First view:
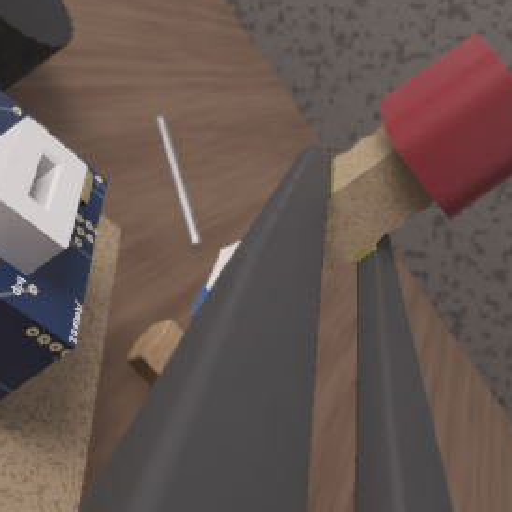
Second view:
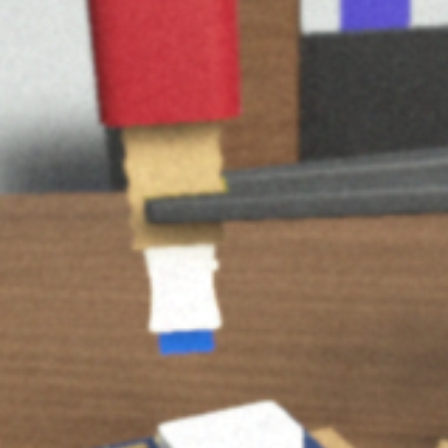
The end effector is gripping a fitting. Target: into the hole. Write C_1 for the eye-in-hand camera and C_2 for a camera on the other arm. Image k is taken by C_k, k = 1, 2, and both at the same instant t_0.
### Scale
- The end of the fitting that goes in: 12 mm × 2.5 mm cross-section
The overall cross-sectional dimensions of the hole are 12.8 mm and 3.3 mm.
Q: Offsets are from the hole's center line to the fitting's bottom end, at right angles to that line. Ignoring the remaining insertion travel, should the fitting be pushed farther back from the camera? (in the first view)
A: No.
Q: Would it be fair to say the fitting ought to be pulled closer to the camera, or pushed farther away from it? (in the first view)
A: pulled
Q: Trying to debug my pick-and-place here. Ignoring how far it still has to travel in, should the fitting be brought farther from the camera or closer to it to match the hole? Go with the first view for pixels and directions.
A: Closer
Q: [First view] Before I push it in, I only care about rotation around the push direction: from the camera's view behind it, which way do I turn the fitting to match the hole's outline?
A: Counterclockwise
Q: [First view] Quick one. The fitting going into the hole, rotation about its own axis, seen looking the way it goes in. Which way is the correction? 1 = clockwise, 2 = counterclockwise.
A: 2
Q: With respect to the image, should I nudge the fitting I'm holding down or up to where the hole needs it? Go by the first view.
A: up
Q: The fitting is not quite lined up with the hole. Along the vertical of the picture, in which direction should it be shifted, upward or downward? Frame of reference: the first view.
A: Upward
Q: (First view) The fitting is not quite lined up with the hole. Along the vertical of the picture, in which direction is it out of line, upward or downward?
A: Downward
